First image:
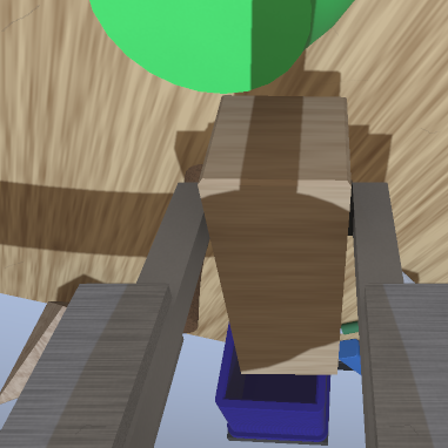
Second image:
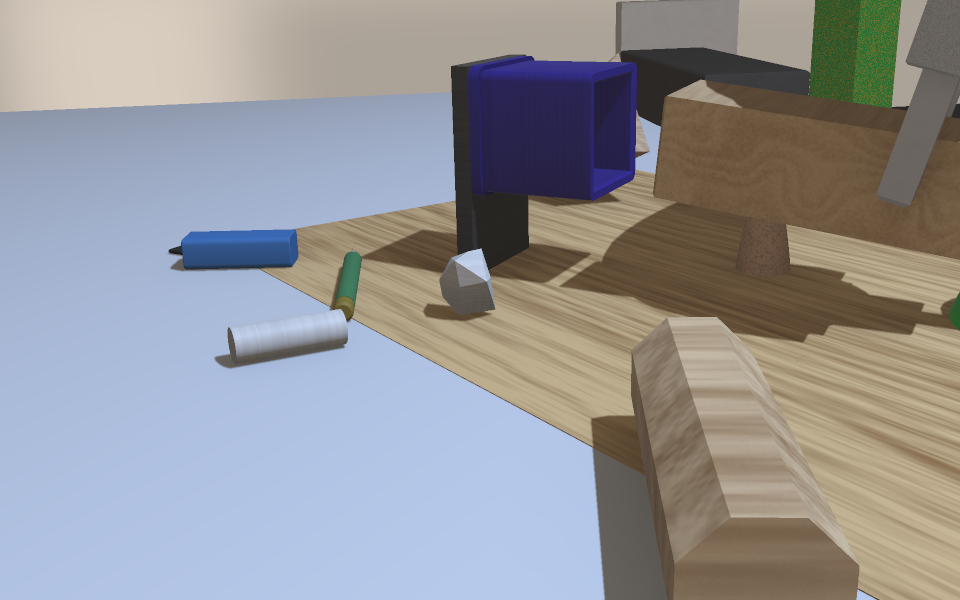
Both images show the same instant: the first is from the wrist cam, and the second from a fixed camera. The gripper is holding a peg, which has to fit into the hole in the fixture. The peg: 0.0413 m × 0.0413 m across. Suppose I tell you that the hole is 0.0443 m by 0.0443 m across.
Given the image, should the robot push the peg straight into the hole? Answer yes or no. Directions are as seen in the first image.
No. Tilt the peg's rear end 2° left and 6° toward the camera, pivoting on its tip. Turn it 3° clockwise, as seen from its rear end. Move the peg 9.8 mm left and 3.0 mm away from the camera. Then guide it straight in.
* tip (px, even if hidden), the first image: (291, 331)
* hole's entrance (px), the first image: (275, 353)
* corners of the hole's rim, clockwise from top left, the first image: (239, 310), (320, 314), (315, 401), (224, 397)
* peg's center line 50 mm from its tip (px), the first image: (288, 268)
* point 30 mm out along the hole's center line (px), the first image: (270, 330)
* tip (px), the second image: (675, 136)
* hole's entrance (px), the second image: (614, 129)
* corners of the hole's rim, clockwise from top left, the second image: (595, 84), (633, 72), (631, 171), (594, 190)
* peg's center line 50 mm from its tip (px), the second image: (796, 158)
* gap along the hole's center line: 30.8 mm
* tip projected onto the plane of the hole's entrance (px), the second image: (605, 133)
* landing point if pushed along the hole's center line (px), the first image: (295, 354)
